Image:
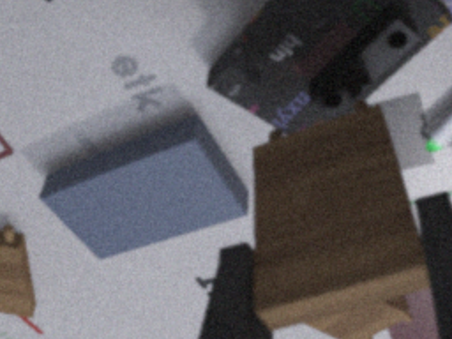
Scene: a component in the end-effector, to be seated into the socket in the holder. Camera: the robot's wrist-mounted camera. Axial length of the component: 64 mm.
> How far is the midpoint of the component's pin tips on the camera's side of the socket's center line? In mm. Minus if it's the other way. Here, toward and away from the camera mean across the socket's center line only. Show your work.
Tip at [317, 119], socket at [363, 71]
Gap along the axis ≈ 0.8 mm
Pushed straight in, it lands at [317, 117]
Its miss has a component of 39.2 px away from the camera
Scale that way ≈ 2.86 px/mm
Offset = 39.2 / 2.86 = 13.7 mm
So: -13.7
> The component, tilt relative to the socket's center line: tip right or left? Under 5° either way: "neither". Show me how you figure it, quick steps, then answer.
Tip at [317, 119]
50 mm back along its center line: [337, 249]
If it were straight, that would be at [331, 256]
The difference has a component of 7.8 px right
At about 4.41 px/mm, that's 7.8 / 4.41 = 1.8 mm
Its rear end leans asin(1.8 / 50) = 2° that way, so its tip points left
So: neither
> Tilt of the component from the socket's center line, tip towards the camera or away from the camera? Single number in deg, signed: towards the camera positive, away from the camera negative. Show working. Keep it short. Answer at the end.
Tip at [317, 119]
50 mm back along its center line: [337, 249]
If it were straight, that would be at [331, 256]
The difference has a component of 5.9 px towards the camera
At about 2.75 px/mm, that's 5.9 / 2.75 = 2.1 mm
Its rear end leans asin(2.1 / 50) = 2° that way, so its tip points away from the camera
So: -2
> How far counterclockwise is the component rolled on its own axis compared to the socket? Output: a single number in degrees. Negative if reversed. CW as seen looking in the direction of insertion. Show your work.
Across its tip, its midline runs from [269, 136] to [367, 102]
Matched to the socket, that would run from [284, 152] to [353, 84]
So it's rolled about 29° clockwise
So: -29
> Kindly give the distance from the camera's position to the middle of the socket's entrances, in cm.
16.1 cm
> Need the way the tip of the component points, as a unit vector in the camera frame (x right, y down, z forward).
[-0.04, -0.72, 0.69]
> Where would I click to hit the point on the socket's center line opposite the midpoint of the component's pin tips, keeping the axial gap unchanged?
[364, 72]
